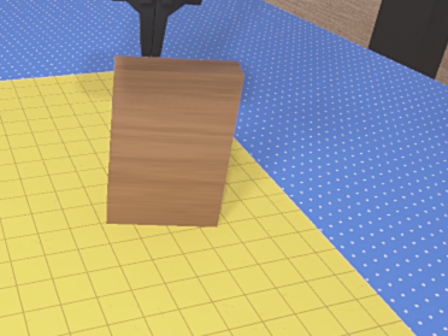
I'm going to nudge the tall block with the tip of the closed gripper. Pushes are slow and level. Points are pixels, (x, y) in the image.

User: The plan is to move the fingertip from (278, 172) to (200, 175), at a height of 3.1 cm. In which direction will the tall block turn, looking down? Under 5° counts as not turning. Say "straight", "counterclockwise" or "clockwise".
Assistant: straight

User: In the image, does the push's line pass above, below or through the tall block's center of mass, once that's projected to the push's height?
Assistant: Through it

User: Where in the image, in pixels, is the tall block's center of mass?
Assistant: (168, 146)

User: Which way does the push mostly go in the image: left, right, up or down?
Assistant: left
